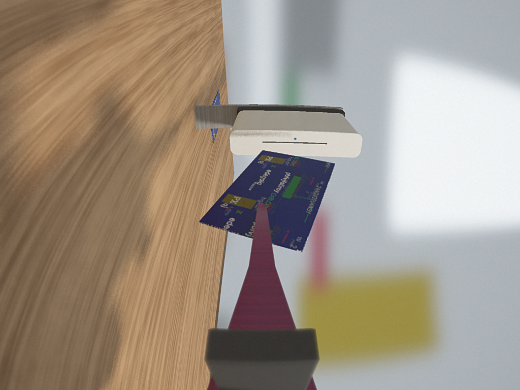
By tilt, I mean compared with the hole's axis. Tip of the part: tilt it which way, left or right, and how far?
21° to the left
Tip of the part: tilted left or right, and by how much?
Right by 21°
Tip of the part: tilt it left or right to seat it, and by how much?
Left by 21°
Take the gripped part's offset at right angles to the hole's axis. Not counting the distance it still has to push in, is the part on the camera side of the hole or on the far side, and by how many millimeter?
On the camera side, 3.1 mm.
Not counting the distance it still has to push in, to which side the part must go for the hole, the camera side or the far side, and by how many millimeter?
To the far side, 3.1 mm.
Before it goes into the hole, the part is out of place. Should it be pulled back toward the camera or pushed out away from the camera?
Pushed out
